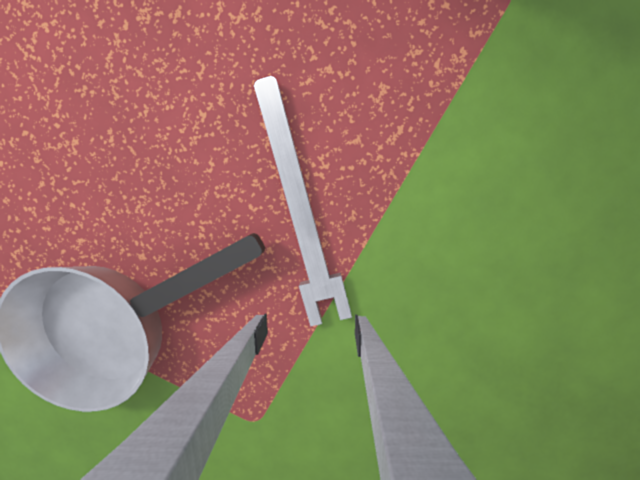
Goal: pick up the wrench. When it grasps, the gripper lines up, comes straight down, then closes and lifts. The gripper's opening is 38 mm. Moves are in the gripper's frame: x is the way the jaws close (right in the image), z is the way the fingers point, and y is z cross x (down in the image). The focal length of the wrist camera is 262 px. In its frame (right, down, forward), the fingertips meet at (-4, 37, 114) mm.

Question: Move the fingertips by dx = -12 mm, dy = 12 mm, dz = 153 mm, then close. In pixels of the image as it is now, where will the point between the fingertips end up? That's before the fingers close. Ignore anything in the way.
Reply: (311, 259)

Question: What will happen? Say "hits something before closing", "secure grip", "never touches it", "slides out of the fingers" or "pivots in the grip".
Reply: pivots in the grip

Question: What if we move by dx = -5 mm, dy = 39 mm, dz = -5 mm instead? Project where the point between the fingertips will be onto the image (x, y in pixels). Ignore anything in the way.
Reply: (301, 410)

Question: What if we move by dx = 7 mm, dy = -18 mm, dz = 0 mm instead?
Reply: (327, 285)

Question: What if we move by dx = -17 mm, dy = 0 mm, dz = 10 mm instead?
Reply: (275, 313)

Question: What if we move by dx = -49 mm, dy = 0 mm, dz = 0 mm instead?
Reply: (200, 322)
